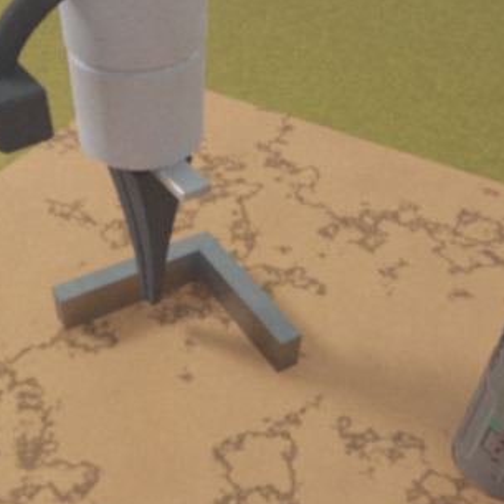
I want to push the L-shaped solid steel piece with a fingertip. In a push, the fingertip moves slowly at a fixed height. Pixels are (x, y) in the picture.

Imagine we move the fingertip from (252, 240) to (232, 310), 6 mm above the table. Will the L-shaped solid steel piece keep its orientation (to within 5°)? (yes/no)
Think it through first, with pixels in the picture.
In the picture, it goes mostly down.
The center of mass is at (186, 290). Projected to the push's height, it's at (186, 298).
The push's line passes right of the center of mass.
Pushing down, right of the center of mass, turns it clockwise.
Answer: no
